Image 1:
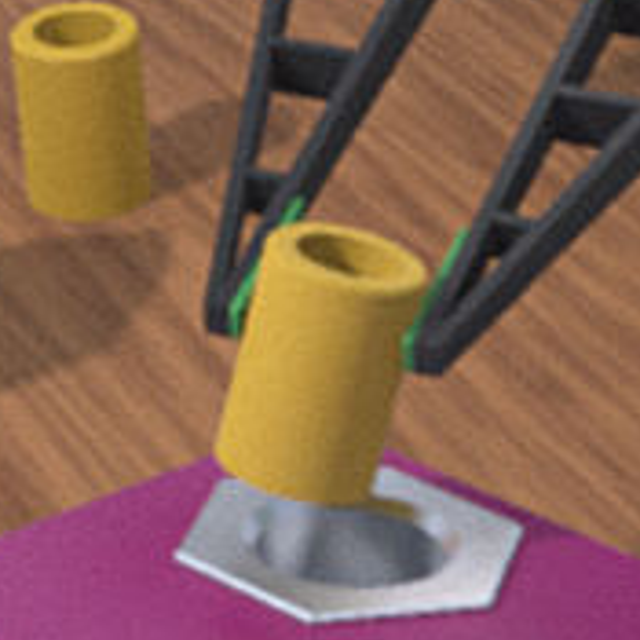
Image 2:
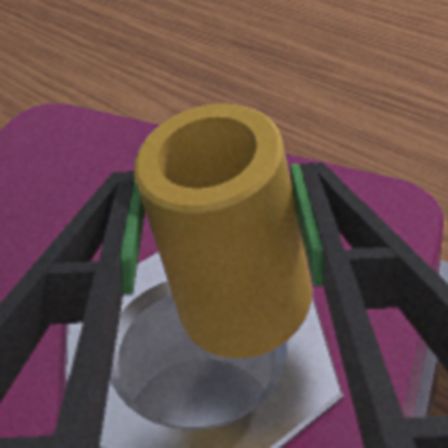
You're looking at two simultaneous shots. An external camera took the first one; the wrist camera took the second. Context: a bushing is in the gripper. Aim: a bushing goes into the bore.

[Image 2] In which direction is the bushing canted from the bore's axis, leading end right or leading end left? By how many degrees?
9° right

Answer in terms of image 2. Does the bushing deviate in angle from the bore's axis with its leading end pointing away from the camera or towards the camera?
away

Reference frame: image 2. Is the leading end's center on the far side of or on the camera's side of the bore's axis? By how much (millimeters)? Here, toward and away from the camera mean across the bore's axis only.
0.7 mm to the far side

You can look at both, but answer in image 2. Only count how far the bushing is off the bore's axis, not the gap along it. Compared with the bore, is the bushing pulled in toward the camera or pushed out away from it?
Pushed out
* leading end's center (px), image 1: (295, 467)
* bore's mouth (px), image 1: (350, 538)
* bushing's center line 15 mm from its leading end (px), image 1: (325, 346)
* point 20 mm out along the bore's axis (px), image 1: (362, 376)
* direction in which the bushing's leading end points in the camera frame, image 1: [-0.24, 0.89, 0.40]
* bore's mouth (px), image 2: (196, 344)
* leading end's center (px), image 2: (244, 296)
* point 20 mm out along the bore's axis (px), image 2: (188, 231)
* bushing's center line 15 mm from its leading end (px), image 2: (224, 216)
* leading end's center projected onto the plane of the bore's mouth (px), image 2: (245, 337)
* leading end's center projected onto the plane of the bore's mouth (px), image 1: (290, 529)
